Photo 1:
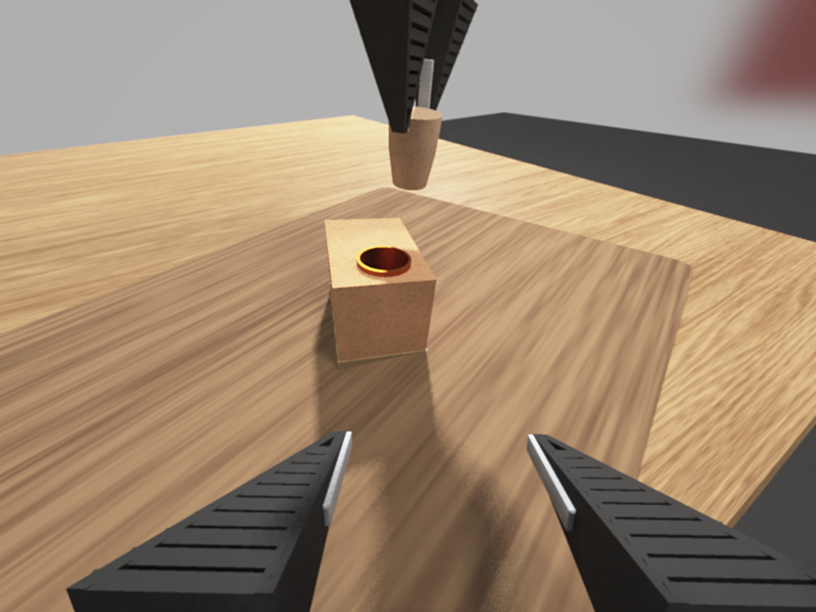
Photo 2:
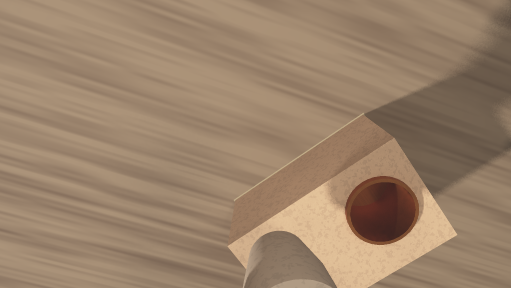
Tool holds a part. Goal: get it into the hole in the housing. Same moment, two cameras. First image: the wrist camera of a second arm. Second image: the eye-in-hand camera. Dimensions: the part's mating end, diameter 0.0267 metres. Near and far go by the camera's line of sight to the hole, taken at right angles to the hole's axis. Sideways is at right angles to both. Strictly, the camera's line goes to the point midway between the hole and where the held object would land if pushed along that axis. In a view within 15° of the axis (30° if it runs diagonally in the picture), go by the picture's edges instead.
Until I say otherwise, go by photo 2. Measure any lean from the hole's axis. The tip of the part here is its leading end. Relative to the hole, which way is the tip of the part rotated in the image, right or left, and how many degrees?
Left, 6 degrees
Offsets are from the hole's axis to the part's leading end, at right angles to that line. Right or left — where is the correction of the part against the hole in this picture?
Right
